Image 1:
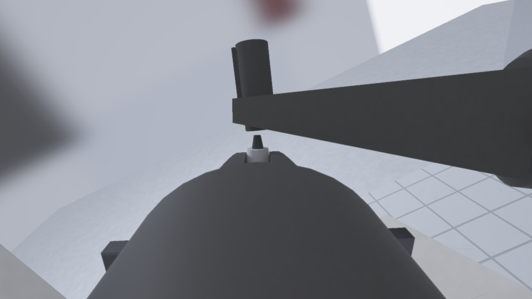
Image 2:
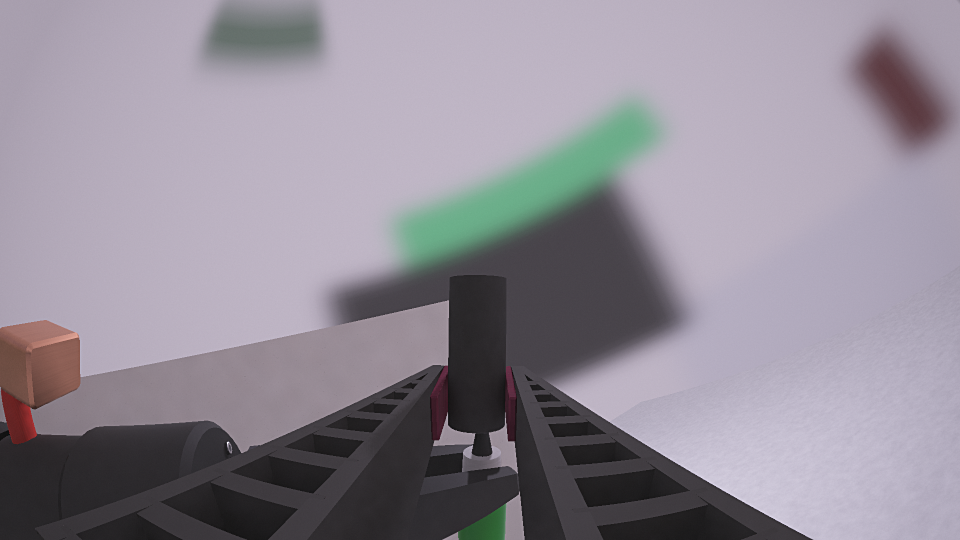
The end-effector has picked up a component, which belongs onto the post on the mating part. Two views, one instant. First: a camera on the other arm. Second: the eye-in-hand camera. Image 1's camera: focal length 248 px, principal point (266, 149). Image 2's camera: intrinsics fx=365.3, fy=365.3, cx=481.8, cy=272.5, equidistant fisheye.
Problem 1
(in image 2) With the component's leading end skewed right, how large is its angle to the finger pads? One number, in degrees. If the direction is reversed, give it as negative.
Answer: 0

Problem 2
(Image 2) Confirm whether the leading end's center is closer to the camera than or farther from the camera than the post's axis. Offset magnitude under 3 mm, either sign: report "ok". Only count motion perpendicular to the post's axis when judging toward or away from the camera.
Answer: Closer

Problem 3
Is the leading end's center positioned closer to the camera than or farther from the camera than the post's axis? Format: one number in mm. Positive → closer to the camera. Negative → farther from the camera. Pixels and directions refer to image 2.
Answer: 3.6

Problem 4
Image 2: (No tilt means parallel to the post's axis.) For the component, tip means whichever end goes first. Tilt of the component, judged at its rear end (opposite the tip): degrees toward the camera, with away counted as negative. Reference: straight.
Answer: -5°
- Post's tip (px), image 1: (257, 135)
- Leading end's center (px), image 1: (261, 129)
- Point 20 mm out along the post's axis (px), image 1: (256, 103)
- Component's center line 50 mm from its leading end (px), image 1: (251, 45)
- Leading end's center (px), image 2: (476, 425)
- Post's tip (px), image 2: (482, 431)
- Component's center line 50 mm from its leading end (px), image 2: (478, 280)
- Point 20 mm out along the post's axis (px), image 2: (482, 378)
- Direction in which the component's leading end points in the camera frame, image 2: [-0.01, 0.99, -0.13]
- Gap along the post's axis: 3.9 mm
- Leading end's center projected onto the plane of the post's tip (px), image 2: (476, 435)
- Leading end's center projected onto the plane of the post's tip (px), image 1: (261, 135)

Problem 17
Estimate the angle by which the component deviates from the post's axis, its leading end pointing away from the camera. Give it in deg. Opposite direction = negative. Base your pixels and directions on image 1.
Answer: -2
